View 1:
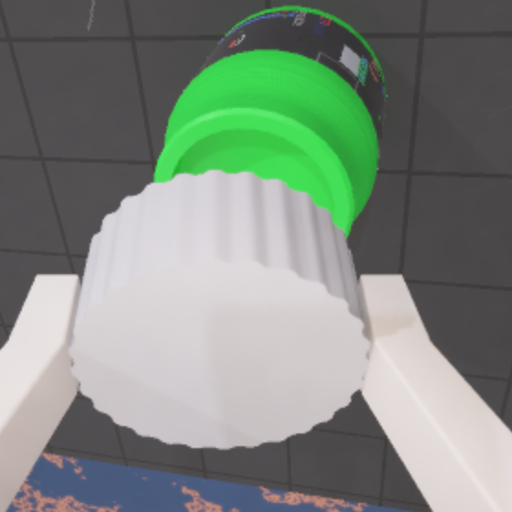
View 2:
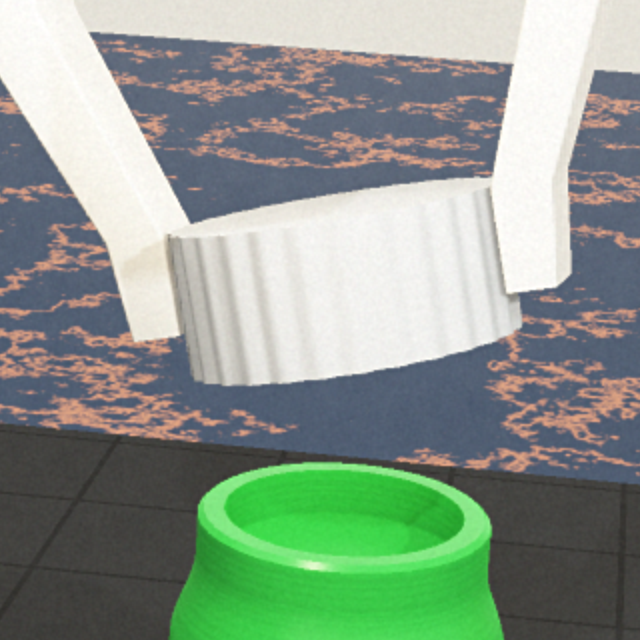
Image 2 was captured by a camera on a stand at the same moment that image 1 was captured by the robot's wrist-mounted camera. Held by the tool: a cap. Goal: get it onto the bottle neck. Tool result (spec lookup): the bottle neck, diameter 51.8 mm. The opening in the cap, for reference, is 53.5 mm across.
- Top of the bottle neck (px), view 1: (249, 206)
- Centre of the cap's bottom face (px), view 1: (219, 278)
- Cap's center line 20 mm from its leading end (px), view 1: (219, 348)
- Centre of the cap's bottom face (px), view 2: (356, 348)
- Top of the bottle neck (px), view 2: (344, 511)
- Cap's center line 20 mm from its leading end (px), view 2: (338, 235)
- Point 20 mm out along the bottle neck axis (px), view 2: (351, 403)
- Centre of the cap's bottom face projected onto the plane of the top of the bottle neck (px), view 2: (347, 510)
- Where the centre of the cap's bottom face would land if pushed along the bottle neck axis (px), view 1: (248, 207)

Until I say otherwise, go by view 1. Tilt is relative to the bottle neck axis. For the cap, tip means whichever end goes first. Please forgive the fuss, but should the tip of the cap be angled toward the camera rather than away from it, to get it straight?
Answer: No

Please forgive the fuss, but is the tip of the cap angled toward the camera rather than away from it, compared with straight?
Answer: Yes

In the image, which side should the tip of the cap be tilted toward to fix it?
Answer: Right

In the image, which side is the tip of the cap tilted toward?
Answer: Left
